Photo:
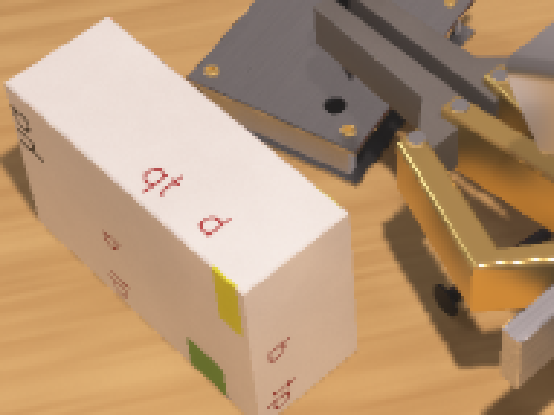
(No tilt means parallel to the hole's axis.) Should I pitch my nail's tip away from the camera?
Yes.
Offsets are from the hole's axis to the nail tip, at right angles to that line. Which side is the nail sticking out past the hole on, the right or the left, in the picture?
right
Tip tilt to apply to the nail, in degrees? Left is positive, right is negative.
+3.1°
